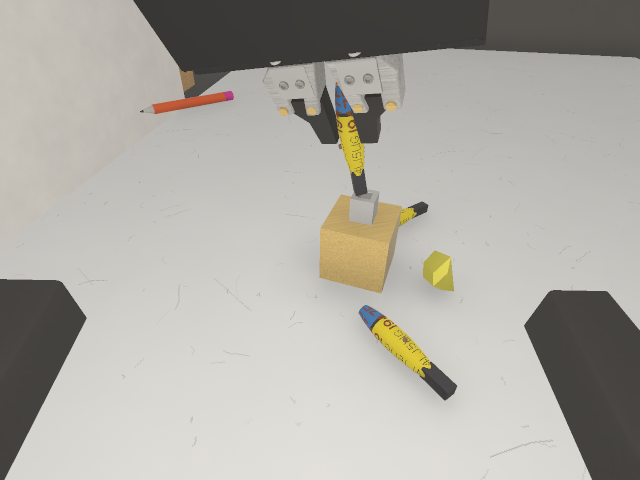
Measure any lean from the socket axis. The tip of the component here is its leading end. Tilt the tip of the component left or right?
Left
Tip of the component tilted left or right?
Right
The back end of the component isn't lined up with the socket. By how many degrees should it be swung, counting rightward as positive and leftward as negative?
+12°
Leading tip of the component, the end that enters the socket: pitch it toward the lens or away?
Toward the lens
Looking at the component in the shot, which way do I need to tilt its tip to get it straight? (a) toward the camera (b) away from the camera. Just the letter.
a
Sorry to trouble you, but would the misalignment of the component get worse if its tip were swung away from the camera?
Yes
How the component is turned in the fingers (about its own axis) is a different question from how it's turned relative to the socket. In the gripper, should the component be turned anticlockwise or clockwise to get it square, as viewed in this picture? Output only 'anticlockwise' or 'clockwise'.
clockwise
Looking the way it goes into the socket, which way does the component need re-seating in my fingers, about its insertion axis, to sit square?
Clockwise
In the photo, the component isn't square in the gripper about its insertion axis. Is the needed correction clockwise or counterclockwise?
Clockwise
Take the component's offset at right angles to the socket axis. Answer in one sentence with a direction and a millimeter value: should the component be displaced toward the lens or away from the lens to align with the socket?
It should be displaced 3.1 mm away from the lens.
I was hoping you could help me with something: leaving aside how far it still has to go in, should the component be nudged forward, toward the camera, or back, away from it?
back
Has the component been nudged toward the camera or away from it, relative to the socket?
Toward it
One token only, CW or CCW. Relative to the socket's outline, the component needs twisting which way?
CW
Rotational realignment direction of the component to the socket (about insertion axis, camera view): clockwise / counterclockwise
clockwise
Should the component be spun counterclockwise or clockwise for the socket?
Clockwise
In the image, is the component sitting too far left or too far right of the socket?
Left
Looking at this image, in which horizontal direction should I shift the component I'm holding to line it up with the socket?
To the right.
